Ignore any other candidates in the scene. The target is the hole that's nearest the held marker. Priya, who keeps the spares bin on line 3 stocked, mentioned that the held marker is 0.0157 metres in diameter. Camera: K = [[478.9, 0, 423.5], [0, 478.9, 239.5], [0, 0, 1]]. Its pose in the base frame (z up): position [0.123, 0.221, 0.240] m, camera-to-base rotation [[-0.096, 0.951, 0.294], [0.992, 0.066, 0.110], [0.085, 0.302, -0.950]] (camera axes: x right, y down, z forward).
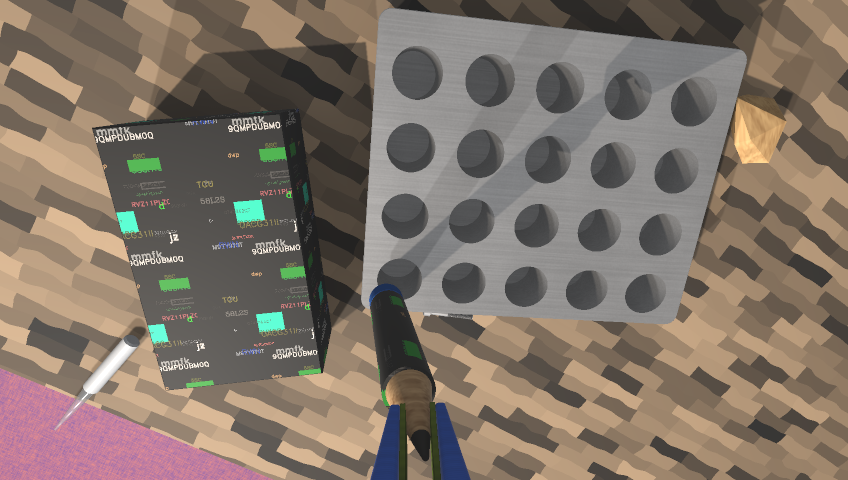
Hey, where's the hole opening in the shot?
(399, 279)

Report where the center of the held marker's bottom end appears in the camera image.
(385, 299)

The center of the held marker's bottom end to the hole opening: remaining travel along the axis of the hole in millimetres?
10.3 mm

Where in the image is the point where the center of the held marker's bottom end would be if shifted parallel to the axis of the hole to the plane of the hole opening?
(385, 290)

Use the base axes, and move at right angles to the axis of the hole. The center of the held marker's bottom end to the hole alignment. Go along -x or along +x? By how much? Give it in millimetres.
-x, 6.0 mm

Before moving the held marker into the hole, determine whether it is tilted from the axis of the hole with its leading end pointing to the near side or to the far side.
far side

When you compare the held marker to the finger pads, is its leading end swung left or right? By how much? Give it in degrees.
left, 7°

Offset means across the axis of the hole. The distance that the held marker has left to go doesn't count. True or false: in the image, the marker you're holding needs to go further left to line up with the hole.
False

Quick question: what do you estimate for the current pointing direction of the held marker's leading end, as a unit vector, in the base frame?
[0.13, -0.06, -0.99]

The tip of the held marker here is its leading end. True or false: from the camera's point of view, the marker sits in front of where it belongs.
False

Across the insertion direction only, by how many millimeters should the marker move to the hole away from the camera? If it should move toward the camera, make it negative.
-5.1 mm

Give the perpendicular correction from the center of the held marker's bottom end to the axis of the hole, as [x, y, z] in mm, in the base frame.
[-6.0, 6.4, 0.0]

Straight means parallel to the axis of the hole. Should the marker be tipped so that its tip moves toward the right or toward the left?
Its tip should move toward the right.

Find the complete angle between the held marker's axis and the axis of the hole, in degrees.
8°
